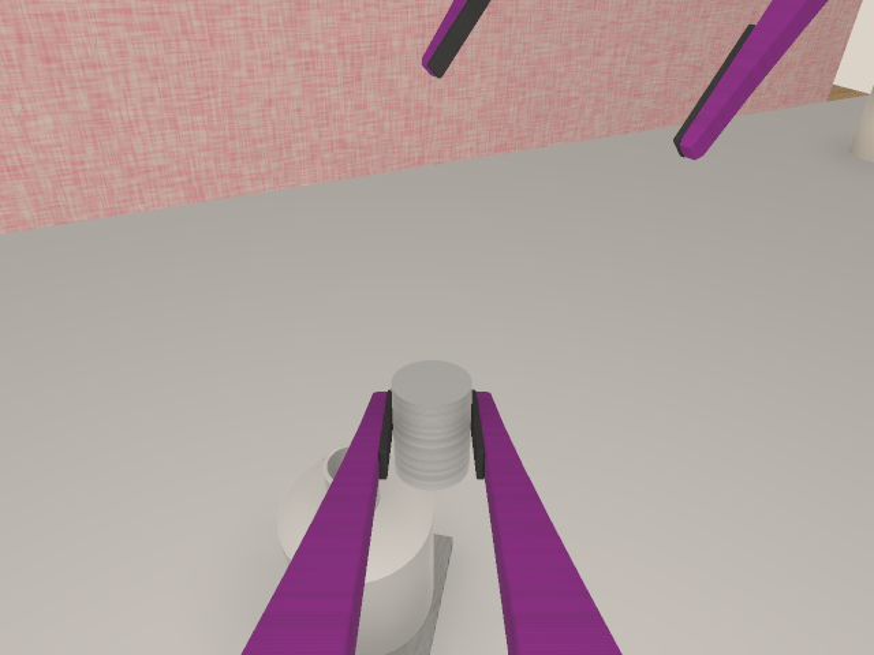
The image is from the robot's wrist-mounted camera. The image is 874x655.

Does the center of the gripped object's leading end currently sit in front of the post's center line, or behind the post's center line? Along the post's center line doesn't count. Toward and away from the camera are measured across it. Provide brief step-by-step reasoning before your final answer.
Leading end at (432, 465), post at (349, 464)
Gap along the axis ≈ 3.7 mm
Pushed straight on, it lands at (432, 474)
Its miss has a component of 16.7 px toward the viewer
Scale that way ≈ 3.32 px/mm
Offset = 16.7 / 3.32 = 5.0 mm
Final answer: In front
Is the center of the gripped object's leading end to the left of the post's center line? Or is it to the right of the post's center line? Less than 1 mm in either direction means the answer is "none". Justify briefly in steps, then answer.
Leading end at (432, 465), post at (349, 464)
Gap along the axis ≈ 3.7 mm
Pushed straight on, it lands at (432, 474)
Its miss has a component of 81.7 px to the right
Scale that way ≈ 4.08 px/mm
Offset = 81.7 / 4.08 = 20.0 mm
Final answer: Right
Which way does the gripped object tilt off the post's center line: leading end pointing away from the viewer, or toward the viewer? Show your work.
Leading end at (432, 465)
20 mm back along its center line: (431, 397)
If it were straight, that would be at (432, 409)
The difference has a component of 13.2 px away from the viewer
At about 3.35 px/mm, that's 13.2 / 3.35 = 3.9 mm
Its rear end leans asin(3.9 / 20) = 11° that way, so its leading end points toward the viewer
Final answer: Toward
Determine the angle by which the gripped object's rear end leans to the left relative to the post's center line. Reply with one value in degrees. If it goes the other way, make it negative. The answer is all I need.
-1
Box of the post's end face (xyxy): [322, 443, 376, 487]
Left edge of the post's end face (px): (321, 466)
